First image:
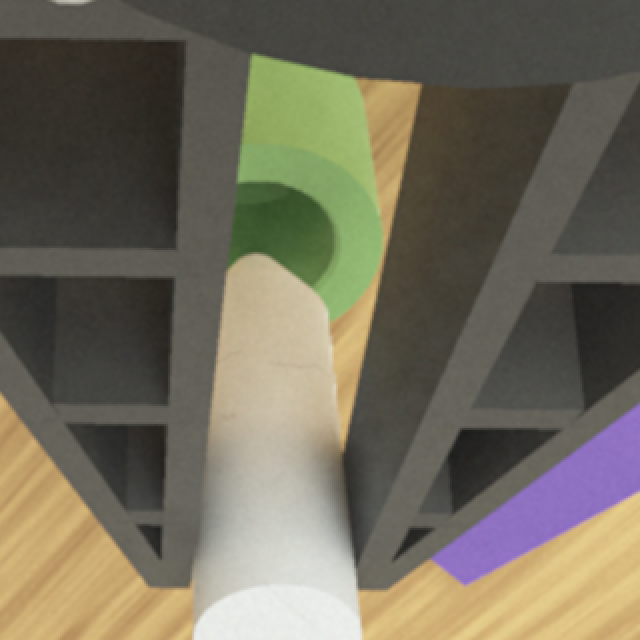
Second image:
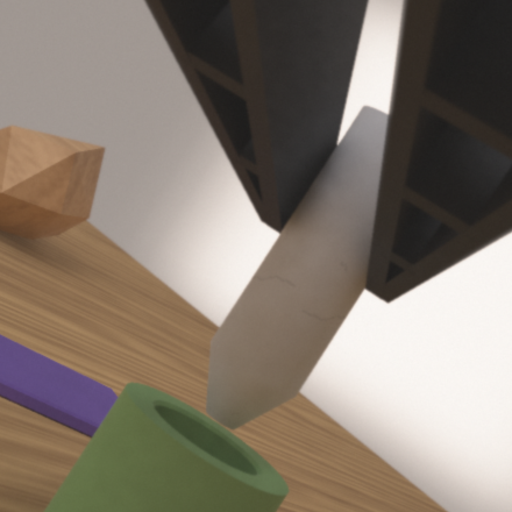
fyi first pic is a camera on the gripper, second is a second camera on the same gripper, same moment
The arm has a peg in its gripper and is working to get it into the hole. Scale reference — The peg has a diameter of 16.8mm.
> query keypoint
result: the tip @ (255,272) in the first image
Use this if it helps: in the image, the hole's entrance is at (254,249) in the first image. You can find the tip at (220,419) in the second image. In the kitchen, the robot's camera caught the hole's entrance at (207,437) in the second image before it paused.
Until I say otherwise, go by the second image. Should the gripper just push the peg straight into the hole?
Yes. It's lined up and straight, so guide it straight in.
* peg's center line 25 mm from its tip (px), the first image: (263,414)
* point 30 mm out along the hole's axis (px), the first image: (265,418)
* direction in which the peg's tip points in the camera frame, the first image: [0.00, -0.73, 0.69]
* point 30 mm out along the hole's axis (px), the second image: (306,283)
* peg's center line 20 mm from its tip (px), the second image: (285,318)
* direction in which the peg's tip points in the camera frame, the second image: [-0.54, 0.84, -0.04]
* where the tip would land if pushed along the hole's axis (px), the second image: (209,436)
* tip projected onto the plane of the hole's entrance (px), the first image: (254,255)
